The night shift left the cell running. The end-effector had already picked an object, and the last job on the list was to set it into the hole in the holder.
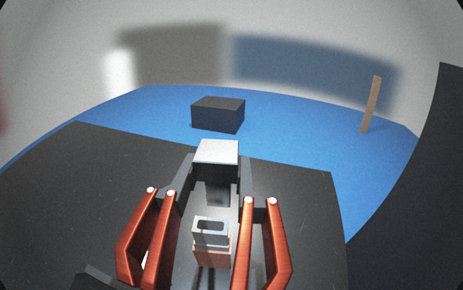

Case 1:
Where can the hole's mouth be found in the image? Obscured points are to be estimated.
x=210, y=225
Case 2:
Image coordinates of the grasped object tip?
x=218, y=203
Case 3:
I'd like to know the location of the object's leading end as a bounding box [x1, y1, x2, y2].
[206, 199, 230, 207]
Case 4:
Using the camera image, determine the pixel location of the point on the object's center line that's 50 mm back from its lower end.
x=217, y=168
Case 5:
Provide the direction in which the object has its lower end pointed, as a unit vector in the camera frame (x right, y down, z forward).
[-0.03, 0.85, 0.52]
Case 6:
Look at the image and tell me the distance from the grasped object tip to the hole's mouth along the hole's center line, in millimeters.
11.0 mm
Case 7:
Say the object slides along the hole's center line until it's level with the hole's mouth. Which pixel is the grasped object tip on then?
x=219, y=209
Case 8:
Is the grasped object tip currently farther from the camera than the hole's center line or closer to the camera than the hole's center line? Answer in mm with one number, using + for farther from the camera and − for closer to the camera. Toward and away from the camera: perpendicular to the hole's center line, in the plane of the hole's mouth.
20.1
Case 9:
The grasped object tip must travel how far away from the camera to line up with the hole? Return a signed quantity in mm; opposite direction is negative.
-20.1
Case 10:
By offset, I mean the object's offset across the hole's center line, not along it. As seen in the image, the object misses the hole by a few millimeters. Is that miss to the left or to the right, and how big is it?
To the right, 10.6 mm
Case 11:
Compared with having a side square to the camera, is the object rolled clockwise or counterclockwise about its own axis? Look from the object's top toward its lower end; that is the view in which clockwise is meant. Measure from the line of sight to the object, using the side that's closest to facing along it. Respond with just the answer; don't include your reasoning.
clockwise
